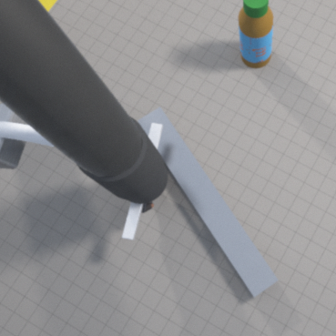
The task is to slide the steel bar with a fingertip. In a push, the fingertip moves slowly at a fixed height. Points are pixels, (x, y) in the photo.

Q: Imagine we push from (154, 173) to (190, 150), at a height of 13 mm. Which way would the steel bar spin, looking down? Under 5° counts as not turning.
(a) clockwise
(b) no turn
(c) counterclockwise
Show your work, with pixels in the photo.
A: In the photo, it goes mostly right.
The center of mass is at (205, 198).
The push's line passes above the center of mass.
Pushing right, above the center of mass, turns it clockwise.
Answer: a
